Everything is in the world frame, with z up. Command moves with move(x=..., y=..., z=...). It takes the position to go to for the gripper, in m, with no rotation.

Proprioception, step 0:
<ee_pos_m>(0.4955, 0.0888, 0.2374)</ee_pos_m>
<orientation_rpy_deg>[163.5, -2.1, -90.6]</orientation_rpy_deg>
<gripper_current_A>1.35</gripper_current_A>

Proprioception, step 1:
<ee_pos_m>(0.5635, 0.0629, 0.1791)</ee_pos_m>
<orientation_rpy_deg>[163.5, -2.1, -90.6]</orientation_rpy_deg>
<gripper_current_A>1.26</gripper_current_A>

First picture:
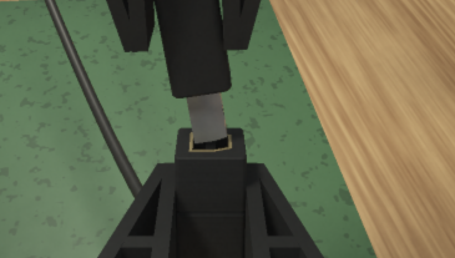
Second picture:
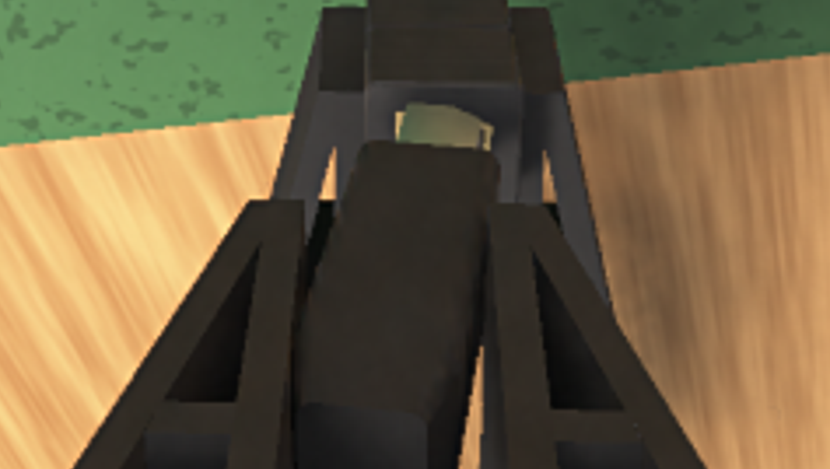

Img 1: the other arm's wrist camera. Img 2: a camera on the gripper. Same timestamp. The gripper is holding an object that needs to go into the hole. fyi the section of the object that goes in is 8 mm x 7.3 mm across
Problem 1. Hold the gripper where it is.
move(x=0.5635, y=0.0629, z=0.1791)
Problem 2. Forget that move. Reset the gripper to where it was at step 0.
move(x=0.4955, y=0.0888, z=0.2374)
